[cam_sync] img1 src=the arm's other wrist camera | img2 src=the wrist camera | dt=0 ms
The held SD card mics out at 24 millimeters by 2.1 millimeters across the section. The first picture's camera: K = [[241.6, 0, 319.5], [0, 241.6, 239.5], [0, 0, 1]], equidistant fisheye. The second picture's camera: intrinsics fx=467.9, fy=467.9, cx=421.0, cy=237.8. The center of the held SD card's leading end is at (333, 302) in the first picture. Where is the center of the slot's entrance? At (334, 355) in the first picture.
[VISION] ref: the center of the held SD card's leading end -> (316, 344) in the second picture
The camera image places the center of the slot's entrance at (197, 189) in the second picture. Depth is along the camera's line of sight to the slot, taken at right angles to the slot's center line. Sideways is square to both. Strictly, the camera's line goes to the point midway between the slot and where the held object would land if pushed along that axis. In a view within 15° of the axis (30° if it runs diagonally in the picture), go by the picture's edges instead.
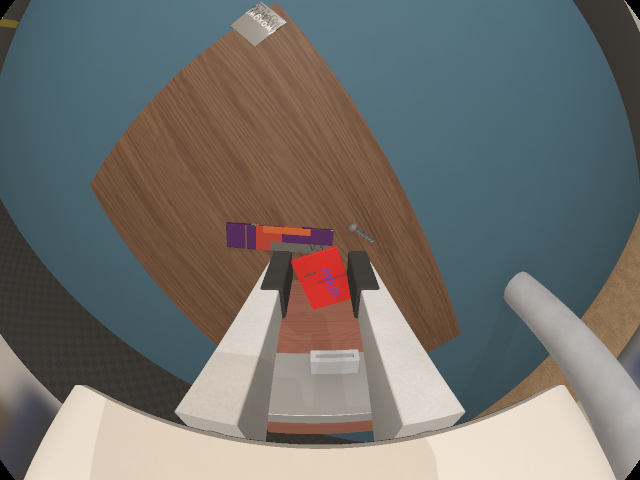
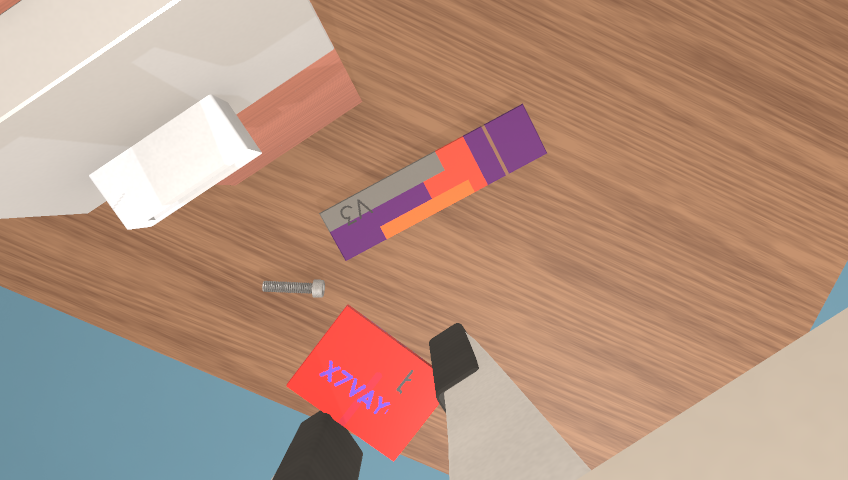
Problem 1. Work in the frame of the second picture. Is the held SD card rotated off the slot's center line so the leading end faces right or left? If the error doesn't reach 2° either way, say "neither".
Left
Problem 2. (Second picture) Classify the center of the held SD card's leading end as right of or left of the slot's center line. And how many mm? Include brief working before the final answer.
Leading end at (316, 344), slot at (197, 189)
Gap along the axis ≈ 44.9 mm
Pushed straight in, it lands at (205, 184)
Its miss has a component of 9.8 px right
Scale that way ≈ 4.64 px/mm
Offset = 9.8 / 4.64 = 2.1 mm
=> Right, 2.1 mm
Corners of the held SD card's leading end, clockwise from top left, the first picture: (313, 307), (354, 295), (354, 297), (313, 309)
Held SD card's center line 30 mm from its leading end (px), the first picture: (314, 257)
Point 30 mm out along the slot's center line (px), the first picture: (336, 323)
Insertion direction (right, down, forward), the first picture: [0.00, 0.93, 0.38]
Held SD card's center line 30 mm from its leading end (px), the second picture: (417, 416)
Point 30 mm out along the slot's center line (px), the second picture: (272, 298)
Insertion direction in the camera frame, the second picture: [-0.54, -0.83, -0.09]
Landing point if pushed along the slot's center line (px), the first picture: (331, 355)
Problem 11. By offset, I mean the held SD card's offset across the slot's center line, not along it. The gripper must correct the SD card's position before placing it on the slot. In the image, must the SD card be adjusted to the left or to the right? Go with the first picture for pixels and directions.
To the right
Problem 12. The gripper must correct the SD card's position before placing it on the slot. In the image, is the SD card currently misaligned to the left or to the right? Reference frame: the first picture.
To the left
